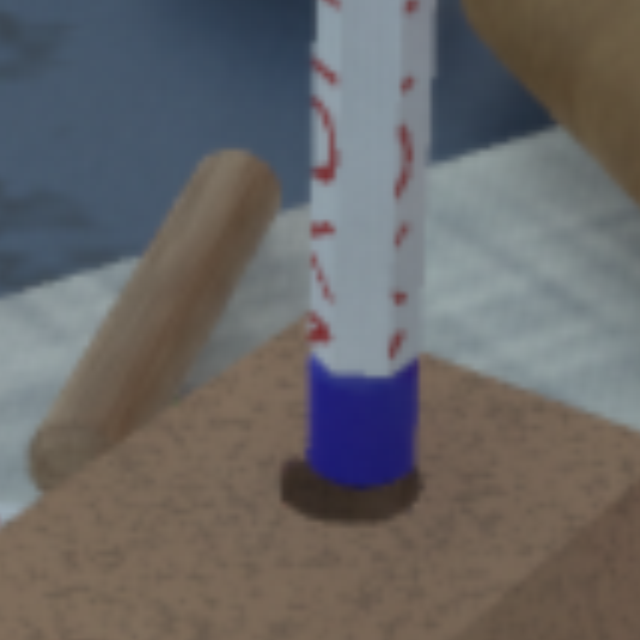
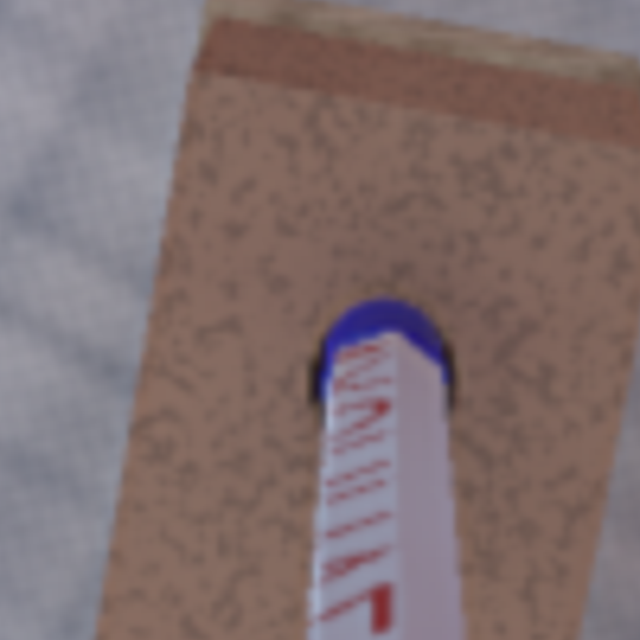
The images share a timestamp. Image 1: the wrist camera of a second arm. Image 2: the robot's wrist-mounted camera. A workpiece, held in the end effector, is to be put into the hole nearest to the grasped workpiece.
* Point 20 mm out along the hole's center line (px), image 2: (384, 471)
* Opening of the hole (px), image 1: (348, 483)
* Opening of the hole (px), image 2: (384, 381)
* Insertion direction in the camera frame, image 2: [0.00, -0.15, 0.99]
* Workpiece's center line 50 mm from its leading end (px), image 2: (383, 618)
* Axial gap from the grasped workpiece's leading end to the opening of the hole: 0 mm
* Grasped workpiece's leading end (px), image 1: (360, 467)
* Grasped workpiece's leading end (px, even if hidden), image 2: (383, 351)

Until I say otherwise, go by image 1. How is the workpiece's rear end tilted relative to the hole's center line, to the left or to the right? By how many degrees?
0°
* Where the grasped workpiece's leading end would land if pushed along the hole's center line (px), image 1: (360, 469)
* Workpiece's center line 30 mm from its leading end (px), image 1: (373, 83)
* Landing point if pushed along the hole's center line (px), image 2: (383, 350)

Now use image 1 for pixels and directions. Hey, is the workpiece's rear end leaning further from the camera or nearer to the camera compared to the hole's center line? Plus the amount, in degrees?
0°
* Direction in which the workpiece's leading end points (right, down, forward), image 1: [0.01, 0.85, 0.53]
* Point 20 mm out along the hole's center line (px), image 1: (356, 232)

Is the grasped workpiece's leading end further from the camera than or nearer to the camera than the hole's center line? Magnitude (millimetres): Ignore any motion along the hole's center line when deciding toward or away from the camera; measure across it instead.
Further, 2 mm

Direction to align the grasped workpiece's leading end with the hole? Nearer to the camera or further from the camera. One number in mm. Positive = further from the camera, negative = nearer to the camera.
-2
